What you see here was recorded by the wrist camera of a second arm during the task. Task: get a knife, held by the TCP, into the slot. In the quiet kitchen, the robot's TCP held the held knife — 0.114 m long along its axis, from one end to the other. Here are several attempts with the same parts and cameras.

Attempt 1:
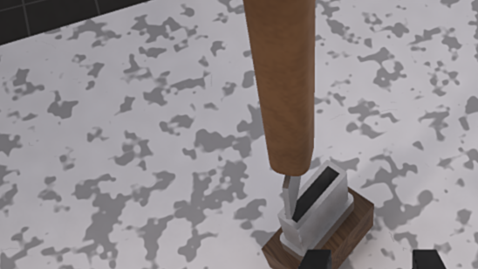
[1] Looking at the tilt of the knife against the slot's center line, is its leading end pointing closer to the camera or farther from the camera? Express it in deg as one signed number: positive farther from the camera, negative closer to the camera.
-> +5

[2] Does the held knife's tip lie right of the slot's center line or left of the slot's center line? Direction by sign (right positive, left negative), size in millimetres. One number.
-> -6

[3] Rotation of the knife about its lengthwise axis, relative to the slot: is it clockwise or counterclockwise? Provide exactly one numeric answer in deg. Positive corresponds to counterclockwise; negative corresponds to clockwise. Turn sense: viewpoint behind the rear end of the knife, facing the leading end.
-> +28

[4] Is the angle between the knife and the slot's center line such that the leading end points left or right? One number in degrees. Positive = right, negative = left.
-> -4
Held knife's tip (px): (295, 201)
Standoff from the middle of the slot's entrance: 3 mm

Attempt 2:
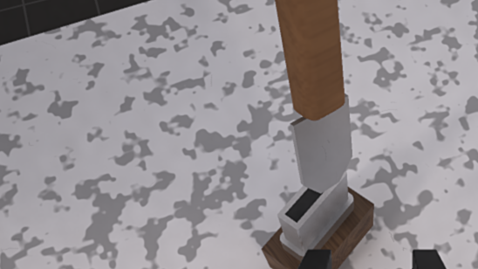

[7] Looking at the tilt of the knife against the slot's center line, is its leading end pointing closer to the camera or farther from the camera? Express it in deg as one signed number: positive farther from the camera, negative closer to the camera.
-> -16

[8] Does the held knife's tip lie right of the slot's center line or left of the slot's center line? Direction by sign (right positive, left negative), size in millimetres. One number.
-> +6

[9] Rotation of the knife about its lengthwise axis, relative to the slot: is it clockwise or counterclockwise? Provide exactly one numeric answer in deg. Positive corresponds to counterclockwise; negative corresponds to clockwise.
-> -11
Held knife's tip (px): (329, 187)
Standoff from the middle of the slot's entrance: 7 mm

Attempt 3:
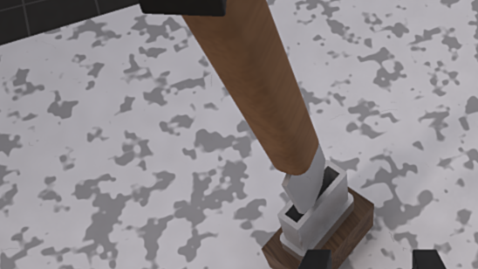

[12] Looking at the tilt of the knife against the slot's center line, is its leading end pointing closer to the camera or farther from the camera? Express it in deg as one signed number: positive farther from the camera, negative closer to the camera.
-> +5

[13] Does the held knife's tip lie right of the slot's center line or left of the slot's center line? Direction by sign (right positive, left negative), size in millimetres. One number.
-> +1

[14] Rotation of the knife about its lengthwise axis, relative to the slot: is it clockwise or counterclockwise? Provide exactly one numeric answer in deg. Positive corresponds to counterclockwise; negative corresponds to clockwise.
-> +16

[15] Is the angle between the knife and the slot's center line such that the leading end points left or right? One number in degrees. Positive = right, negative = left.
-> +7
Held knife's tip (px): (316, 194)
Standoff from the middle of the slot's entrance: 2 mm

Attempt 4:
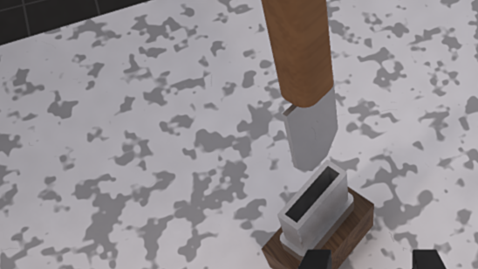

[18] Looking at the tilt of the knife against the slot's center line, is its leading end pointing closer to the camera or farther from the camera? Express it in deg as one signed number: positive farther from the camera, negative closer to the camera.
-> -6

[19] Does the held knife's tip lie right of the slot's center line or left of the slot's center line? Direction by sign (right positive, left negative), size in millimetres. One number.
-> +4

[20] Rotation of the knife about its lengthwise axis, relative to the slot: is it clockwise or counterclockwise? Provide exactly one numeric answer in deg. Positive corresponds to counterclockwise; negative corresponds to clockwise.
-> 0

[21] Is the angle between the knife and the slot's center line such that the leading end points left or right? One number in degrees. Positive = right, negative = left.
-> 0
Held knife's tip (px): (318, 162)
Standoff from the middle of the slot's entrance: 12 mm

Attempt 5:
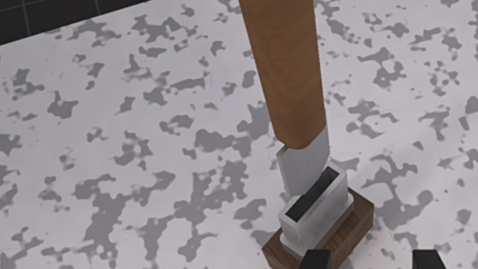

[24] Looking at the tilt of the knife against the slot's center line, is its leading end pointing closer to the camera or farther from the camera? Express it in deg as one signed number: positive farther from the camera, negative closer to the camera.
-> 0

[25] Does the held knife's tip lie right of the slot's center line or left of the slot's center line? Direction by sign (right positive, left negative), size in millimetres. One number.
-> 0

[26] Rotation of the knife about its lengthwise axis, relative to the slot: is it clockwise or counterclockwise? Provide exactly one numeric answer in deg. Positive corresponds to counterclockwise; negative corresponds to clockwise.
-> 0

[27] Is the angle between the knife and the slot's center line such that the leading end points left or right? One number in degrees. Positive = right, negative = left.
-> 0
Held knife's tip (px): (311, 185)
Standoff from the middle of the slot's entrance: 6 mm

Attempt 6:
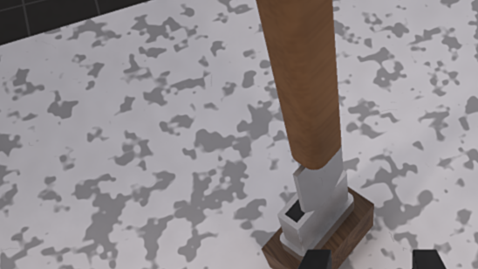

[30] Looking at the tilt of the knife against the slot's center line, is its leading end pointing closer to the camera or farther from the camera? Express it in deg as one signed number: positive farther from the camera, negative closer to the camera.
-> 0

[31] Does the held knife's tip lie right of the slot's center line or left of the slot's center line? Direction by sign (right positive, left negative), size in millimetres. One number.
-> +4

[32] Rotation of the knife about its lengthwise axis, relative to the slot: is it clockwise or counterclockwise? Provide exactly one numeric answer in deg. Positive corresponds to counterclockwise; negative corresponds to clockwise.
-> 0

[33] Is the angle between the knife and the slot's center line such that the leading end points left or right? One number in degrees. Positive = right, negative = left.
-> 0
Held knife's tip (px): (324, 200)
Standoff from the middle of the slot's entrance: 0 mm

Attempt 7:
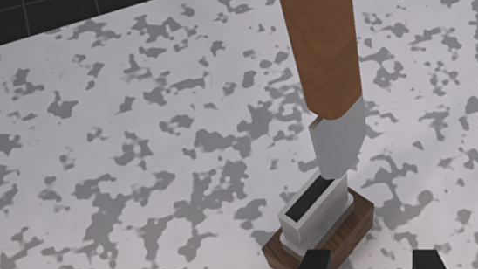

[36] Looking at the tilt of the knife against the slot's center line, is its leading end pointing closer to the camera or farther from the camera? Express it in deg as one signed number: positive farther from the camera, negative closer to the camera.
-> -3

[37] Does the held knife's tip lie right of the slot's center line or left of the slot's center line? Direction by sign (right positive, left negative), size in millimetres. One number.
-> +12

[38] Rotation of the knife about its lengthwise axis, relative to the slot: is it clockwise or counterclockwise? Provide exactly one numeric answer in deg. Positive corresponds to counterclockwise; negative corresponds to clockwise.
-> 0

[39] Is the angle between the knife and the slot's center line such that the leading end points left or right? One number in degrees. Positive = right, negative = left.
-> +4
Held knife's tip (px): (347, 169)
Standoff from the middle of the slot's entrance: 19 mm

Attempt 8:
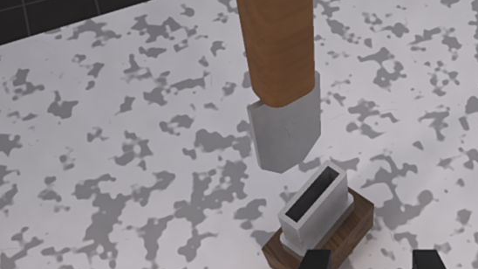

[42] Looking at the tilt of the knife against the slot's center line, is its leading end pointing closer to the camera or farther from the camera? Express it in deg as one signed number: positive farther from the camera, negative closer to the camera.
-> -3

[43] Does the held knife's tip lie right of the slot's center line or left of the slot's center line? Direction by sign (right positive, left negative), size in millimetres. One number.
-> -5

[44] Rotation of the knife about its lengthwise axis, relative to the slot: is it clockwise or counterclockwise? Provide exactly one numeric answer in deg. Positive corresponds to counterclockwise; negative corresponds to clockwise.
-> -15

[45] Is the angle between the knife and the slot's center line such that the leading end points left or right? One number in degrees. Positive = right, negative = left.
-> -4
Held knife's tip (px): (291, 166)
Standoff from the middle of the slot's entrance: 28 mm
